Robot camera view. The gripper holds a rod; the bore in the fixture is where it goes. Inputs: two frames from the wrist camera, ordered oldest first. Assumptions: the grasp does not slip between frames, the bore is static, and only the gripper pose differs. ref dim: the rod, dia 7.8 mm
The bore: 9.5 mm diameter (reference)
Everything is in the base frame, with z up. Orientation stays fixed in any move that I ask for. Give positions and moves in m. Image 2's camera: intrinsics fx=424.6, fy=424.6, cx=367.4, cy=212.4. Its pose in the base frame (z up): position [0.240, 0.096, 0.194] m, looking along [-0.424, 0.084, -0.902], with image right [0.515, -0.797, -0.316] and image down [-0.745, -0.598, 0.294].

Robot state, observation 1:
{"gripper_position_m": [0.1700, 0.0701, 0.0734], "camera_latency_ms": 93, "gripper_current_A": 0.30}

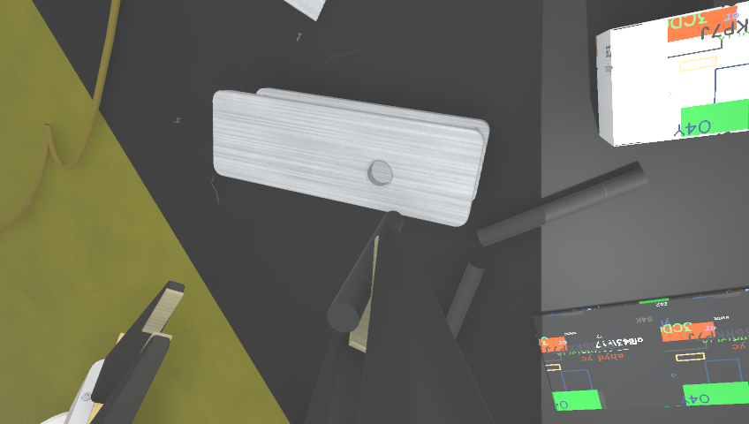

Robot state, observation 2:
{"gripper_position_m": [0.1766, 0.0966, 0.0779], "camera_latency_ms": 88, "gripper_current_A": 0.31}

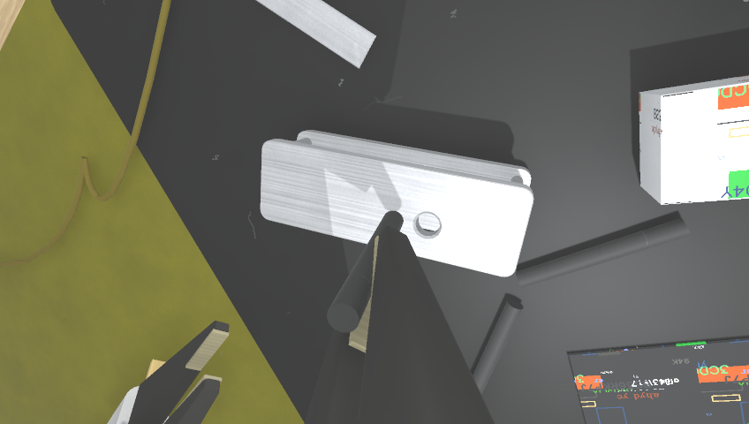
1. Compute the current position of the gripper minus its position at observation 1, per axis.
[0.0066, 0.0265, 0.0045]
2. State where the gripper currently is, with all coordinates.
[0.1766, 0.0966, 0.0779]
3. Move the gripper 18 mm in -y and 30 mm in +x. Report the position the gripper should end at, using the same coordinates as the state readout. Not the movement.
[0.2066, 0.0786, 0.0779]
